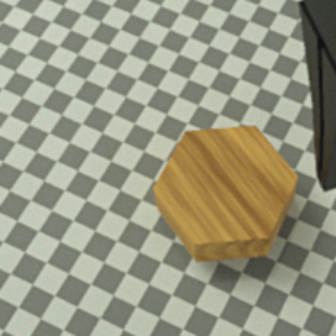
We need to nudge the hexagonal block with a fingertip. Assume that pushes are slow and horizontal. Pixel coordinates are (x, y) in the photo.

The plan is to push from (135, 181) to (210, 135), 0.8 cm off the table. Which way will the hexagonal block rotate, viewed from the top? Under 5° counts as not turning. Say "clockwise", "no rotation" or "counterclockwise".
clockwise
